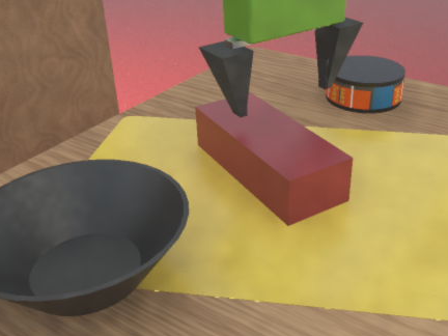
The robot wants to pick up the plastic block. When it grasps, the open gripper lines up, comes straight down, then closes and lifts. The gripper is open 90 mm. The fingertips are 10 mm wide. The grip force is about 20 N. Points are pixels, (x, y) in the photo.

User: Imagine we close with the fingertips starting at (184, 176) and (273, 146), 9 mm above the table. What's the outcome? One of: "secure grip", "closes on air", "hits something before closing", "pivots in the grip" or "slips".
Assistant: hits something before closing
